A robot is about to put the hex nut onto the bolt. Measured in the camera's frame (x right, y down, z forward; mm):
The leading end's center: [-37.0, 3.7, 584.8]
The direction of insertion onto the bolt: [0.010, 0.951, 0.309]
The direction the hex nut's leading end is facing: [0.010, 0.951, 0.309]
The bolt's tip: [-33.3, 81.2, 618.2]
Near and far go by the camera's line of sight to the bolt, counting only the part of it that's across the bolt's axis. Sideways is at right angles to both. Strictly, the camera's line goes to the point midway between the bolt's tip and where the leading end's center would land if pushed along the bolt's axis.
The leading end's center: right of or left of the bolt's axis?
Left
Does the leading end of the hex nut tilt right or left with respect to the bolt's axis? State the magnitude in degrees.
0 degrees
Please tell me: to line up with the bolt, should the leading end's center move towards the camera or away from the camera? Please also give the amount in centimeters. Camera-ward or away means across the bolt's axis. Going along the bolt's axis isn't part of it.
0.76 cm away
